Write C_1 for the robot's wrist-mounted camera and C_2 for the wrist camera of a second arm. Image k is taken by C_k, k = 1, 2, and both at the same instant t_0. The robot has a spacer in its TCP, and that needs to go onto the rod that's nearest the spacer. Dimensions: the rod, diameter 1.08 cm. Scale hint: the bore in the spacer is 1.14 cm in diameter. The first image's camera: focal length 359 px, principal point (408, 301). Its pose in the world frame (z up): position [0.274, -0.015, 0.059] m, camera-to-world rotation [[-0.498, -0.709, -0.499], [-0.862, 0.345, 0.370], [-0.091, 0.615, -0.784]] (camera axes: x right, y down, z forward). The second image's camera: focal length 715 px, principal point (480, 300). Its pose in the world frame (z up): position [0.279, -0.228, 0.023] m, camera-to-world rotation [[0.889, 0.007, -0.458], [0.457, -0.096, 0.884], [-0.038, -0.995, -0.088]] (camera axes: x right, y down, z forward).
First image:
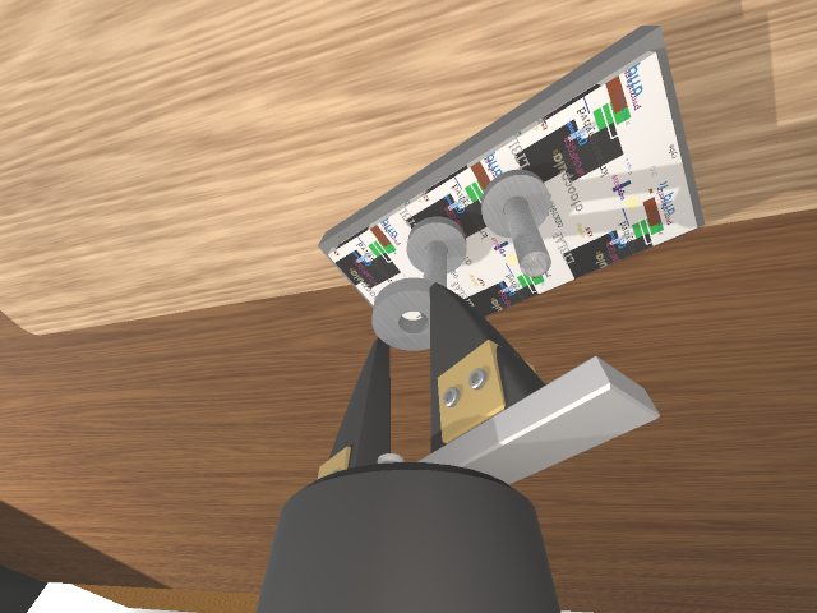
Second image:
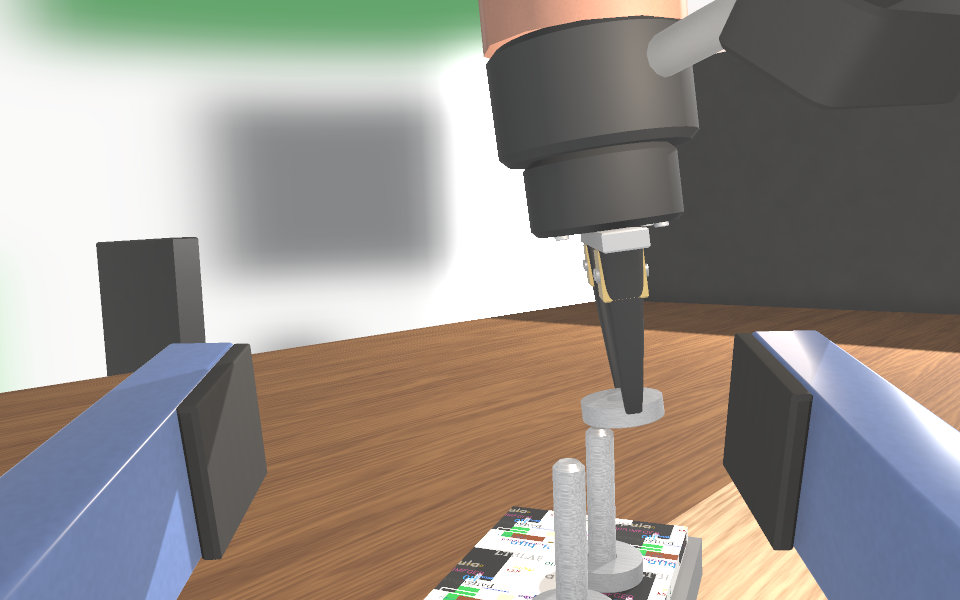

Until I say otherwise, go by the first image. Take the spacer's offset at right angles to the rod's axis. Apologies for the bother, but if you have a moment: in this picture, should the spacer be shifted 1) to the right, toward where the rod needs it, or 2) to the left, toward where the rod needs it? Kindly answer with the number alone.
1
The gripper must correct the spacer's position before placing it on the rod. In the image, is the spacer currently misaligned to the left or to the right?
To the left
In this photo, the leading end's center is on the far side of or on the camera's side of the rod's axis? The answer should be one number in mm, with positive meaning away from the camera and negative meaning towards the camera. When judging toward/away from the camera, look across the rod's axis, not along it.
-5.1
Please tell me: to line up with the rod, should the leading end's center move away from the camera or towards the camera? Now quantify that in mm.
5.1 mm away
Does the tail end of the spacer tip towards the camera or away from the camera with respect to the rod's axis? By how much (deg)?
3° away
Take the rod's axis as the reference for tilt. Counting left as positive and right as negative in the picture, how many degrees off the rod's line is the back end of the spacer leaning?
-5°
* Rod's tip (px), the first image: (432, 314)
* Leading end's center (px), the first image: (413, 309)
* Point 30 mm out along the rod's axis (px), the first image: (429, 371)
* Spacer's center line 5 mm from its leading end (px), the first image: (413, 318)
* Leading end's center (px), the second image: (623, 416)
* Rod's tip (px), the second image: (599, 427)
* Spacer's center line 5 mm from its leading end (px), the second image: (621, 403)
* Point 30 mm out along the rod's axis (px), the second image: (597, 350)
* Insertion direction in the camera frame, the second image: [0.04, 1.00, 0.09]
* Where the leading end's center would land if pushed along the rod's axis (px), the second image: (623, 426)
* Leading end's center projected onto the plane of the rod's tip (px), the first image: (414, 302)
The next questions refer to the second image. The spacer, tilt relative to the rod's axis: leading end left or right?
Right
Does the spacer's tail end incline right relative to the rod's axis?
No
